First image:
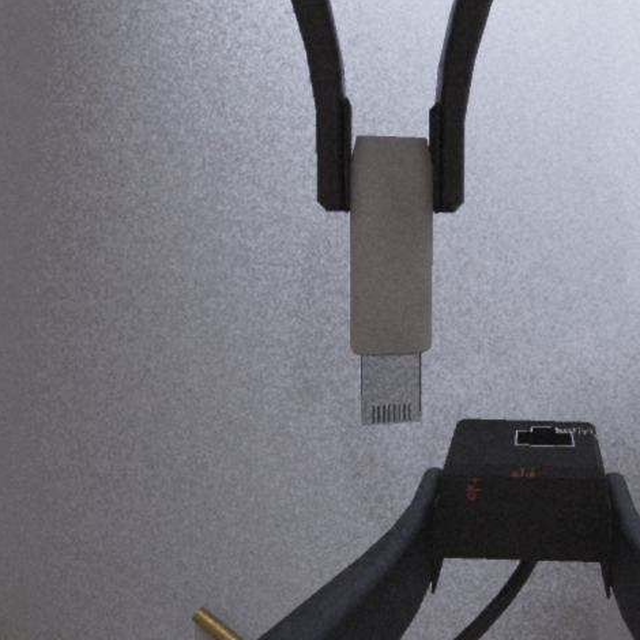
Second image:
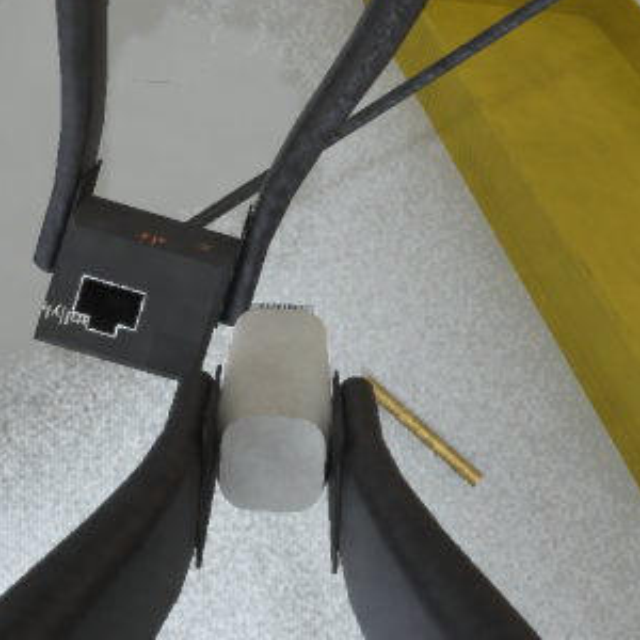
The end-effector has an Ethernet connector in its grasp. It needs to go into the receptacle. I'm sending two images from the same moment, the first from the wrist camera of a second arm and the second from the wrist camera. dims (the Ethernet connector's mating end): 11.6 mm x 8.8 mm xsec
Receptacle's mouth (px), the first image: (544, 438)
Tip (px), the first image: (391, 417)
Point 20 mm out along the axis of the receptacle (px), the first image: (547, 348)
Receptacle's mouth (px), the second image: (109, 302)
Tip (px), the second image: (280, 321)
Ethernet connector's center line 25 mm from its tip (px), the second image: (277, 372)
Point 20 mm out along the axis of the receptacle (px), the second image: (86, 338)
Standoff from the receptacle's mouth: 7.0 mm
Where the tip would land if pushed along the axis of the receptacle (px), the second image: (281, 309)
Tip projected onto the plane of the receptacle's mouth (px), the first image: (391, 450)
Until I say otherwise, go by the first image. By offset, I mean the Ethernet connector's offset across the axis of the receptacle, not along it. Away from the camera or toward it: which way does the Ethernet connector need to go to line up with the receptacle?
away
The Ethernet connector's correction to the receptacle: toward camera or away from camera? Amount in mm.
Away from camera, 5.0 mm.
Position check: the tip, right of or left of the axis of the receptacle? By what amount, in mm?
Left, 32.0 mm
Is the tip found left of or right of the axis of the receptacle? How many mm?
Left, 32.0 mm
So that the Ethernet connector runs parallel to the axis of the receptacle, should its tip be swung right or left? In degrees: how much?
0°
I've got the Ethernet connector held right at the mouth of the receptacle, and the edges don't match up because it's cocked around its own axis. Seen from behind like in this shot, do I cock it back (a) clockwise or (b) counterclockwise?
a
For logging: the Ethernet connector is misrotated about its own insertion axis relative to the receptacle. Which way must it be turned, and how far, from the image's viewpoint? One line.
clockwise 14 degrees
